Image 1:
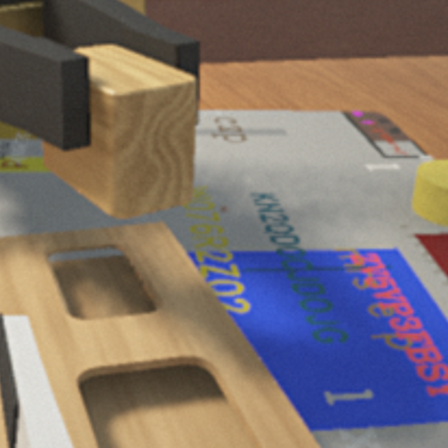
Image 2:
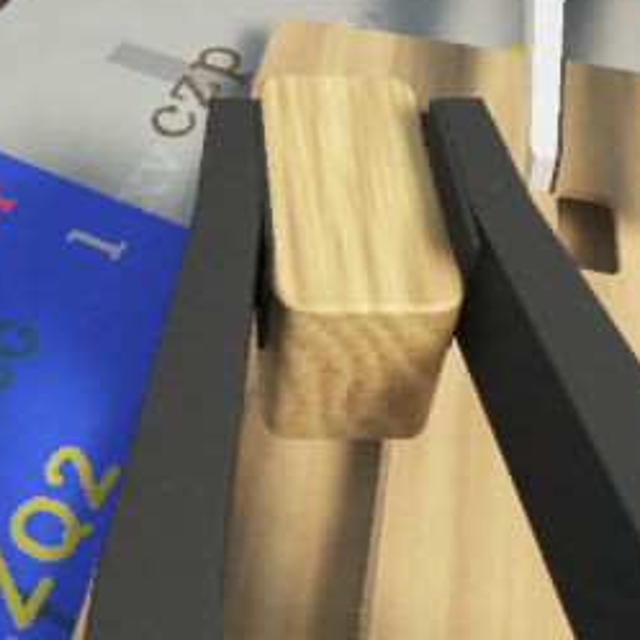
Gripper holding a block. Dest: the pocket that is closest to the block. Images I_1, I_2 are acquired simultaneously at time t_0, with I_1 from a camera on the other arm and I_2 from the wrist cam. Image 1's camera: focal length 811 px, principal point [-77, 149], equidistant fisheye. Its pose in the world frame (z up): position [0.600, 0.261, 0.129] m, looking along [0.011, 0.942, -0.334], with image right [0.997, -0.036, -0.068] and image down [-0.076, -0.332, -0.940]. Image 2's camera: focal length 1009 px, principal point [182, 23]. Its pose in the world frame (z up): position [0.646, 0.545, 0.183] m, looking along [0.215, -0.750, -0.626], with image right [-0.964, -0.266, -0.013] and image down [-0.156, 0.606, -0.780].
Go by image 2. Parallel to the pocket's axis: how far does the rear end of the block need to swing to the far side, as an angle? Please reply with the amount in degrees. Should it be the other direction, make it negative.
0
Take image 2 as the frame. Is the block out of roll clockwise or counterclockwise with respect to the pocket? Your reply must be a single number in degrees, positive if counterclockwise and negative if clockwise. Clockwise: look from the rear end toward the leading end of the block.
15
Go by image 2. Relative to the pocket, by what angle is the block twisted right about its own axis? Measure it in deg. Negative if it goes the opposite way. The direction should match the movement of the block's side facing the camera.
15
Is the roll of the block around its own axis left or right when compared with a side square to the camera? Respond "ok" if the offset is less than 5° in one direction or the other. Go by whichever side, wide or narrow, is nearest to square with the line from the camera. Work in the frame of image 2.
right
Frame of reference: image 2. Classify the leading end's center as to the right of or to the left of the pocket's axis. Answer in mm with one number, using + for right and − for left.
1.1
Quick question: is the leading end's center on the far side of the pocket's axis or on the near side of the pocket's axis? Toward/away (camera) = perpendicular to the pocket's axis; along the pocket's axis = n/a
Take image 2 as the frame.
far side
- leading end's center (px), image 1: [114, 181]
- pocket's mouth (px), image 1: [99, 275]
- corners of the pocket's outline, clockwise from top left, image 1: [45, 246], [121, 239], [161, 309], [73, 319]
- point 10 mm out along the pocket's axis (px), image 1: [100, 245]
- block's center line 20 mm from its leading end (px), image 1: [114, 107]
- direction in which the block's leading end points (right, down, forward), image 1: [0.08, 0.94, 0.34]
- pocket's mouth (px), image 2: [297, 514]
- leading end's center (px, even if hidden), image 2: [330, 312]
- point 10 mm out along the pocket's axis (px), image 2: [301, 484]
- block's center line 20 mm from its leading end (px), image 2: [342, 227]
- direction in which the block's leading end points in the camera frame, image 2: [0.00, 0.78, 0.62]
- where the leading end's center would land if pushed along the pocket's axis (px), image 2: [314, 433]
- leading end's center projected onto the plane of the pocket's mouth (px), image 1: [111, 301]
